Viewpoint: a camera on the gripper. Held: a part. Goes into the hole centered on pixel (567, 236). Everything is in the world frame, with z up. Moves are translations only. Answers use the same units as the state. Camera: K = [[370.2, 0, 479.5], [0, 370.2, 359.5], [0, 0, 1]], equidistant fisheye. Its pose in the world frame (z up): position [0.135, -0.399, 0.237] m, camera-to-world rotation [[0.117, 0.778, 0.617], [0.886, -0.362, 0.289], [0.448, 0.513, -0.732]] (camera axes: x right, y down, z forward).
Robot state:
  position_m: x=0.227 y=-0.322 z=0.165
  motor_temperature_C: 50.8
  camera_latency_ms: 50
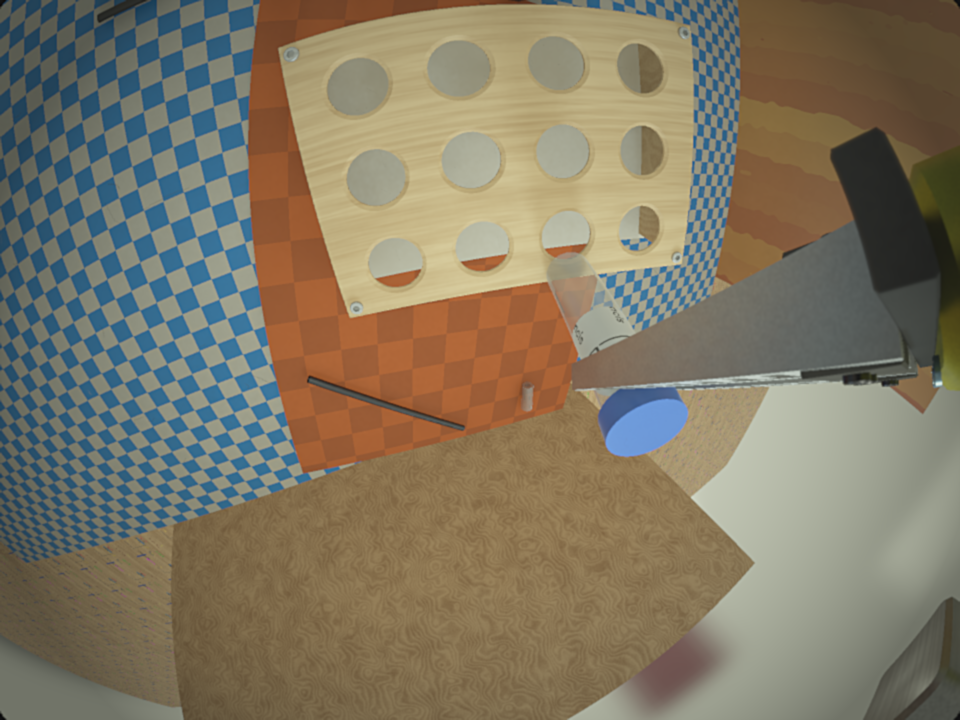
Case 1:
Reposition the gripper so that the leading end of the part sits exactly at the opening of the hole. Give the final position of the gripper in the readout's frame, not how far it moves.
x=0.208 y=-0.321 z=0.164
